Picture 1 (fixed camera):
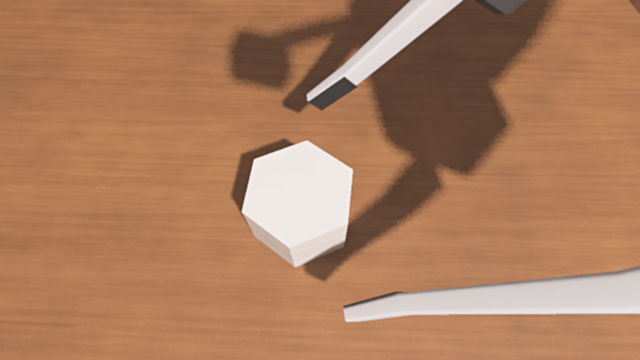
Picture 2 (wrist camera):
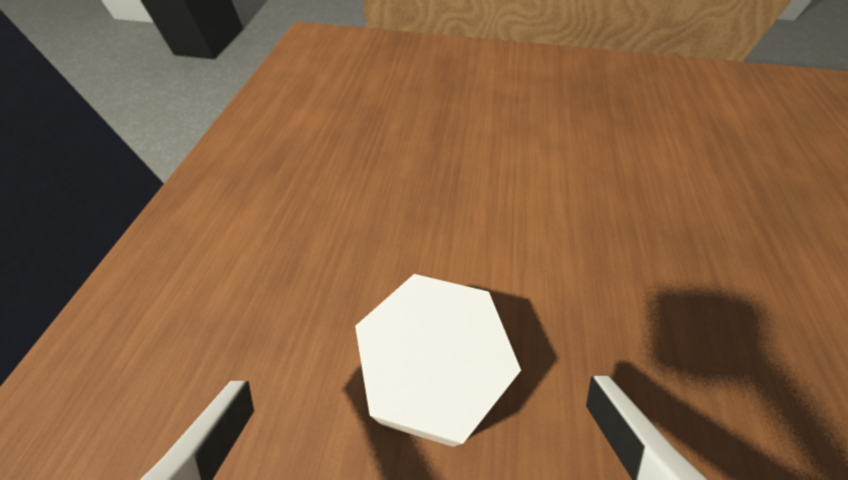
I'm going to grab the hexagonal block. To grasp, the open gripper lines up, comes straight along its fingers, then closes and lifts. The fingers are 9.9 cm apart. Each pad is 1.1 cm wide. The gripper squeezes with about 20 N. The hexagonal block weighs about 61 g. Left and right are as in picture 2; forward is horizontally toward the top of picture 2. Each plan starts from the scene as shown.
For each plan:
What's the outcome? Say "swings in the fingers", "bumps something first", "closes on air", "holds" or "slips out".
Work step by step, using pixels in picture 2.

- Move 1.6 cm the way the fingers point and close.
Open fingertips: [274, 361] and [565, 357]
Their height above the table: 2.7 cm
Way in: clear.
The fingers overlap it by 1.8 cm from their tips.
Width at the pads: 5.1 cm
Once gripped, the pads press on it about 5° from head-on.
Weight: about 61 g
Center of mass: [433, 360]
The pads can hold that.
Answer: holds

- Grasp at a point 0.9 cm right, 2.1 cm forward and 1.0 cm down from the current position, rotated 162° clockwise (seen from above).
Open fingertips: [303, 383] and [566, 292]
Their height above the table: 2.7 cm
Way in: clear.
The fingers overlap it by 1.8 cm from their tips.
Width at the pads: 4.8 cm
Once gripped, the pads press on it head-on.
Weight: about 61 g
Center of mass: [433, 360]
The pads can hold that.
Answer: holds
